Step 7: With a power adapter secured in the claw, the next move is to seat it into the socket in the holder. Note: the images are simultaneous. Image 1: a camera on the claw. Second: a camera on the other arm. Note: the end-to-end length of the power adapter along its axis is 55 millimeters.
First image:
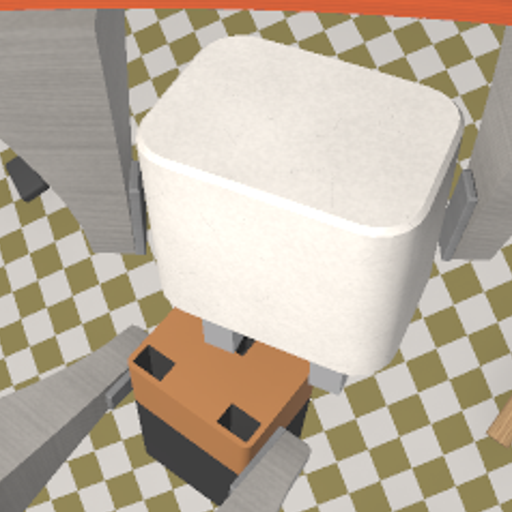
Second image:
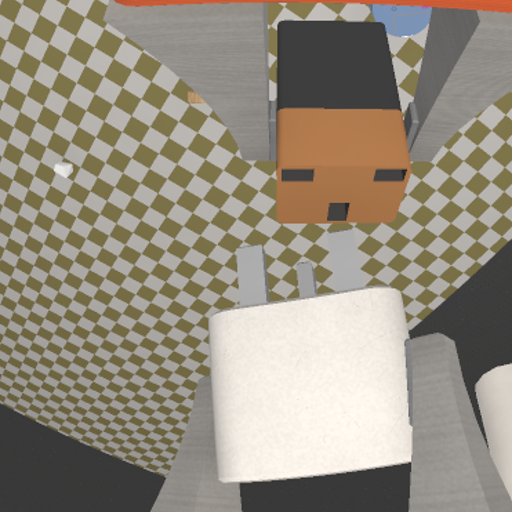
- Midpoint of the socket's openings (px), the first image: [224, 359]
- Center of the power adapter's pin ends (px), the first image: [295, 324]
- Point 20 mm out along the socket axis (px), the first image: [225, 311]
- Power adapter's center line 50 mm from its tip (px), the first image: [302, 141]
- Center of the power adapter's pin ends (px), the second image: [301, 256]
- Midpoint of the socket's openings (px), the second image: [340, 196]
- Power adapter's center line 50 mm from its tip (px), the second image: [325, 454]
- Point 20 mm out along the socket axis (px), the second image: [345, 269]
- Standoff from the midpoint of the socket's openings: 11.5 mm
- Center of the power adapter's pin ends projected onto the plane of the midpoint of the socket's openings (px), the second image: [300, 217]
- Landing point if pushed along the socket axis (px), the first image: [290, 351]

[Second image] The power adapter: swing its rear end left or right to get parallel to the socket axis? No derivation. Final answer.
Left

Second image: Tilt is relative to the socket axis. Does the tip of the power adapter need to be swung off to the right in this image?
Yes.

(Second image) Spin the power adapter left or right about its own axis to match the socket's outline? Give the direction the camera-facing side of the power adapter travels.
Right

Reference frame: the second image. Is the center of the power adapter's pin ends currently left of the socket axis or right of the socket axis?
Left

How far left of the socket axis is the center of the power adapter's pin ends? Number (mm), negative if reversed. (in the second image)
10.6

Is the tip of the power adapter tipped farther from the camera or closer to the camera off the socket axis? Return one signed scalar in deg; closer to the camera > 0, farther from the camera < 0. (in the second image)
2

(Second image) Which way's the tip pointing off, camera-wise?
Toward the camera.

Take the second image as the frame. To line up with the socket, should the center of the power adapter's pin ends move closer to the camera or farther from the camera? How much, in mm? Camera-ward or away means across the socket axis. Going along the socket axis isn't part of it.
Closer, 9.2 mm

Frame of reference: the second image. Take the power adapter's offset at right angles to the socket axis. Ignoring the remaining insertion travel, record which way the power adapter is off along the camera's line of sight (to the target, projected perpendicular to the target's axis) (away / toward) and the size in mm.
Away, 9.2 mm

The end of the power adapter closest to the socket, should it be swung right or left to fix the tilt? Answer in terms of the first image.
It should be swung left.
